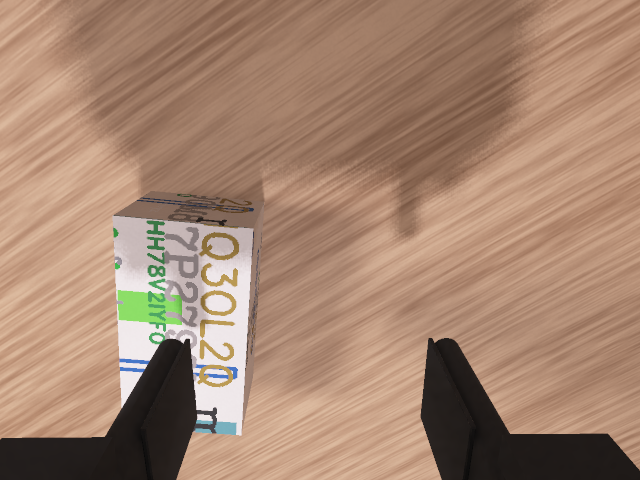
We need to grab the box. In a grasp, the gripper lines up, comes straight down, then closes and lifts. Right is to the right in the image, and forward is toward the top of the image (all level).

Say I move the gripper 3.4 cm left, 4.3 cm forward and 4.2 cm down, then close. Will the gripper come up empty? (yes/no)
yes
